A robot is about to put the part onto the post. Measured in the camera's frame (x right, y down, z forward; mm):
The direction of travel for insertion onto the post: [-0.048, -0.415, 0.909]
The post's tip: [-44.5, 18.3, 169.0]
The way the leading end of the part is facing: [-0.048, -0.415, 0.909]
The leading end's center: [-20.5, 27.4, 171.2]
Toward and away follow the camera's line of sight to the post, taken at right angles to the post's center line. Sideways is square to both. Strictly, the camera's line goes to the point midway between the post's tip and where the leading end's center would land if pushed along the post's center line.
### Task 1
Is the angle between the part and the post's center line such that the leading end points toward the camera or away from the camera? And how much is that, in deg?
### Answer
0°
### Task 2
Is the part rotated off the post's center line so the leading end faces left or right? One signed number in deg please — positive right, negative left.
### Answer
0
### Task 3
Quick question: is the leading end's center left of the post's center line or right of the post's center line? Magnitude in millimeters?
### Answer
right, 25.5 mm
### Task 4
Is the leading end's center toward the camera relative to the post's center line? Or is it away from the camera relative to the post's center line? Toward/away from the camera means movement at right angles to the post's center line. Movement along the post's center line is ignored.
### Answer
away
